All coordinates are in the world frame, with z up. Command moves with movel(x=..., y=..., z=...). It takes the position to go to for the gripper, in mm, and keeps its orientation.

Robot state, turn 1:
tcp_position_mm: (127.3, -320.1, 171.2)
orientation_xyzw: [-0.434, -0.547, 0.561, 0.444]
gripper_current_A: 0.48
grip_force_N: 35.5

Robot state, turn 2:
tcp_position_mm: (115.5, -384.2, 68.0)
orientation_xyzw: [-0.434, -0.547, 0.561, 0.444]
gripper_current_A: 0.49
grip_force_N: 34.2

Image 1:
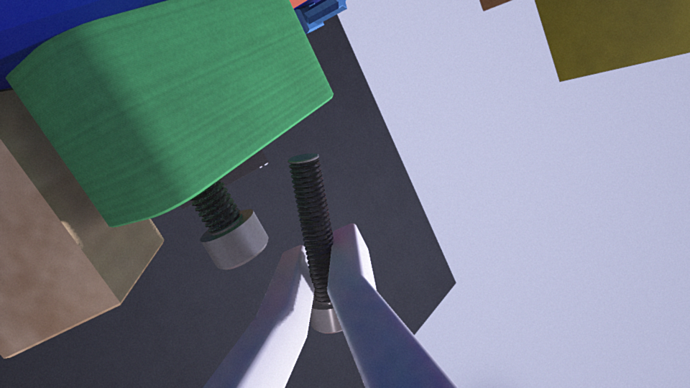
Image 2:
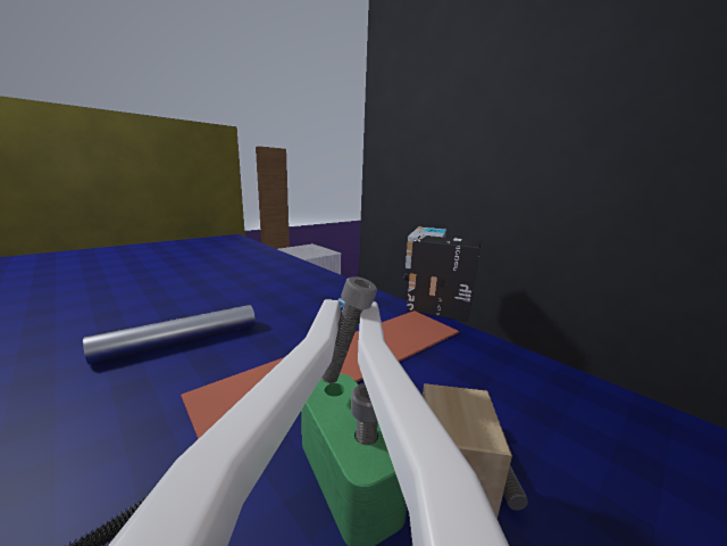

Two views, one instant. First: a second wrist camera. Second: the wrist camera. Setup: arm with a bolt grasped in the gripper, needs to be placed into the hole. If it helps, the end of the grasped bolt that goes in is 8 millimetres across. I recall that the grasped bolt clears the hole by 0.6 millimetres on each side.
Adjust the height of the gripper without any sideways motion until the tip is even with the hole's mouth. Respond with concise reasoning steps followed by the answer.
Now at (115.5, -384.2, 68.0)
Move by (0.0, 0.0, -9.6)
x: 115.5 + 0.0 = 115.5
y: -384.2 + 0.0 = -384.2
z: 68.0 - 9.6 = 58.4
Answer: movel(x=115.5, y=-384.2, z=58.4)
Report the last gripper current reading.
0.49 A
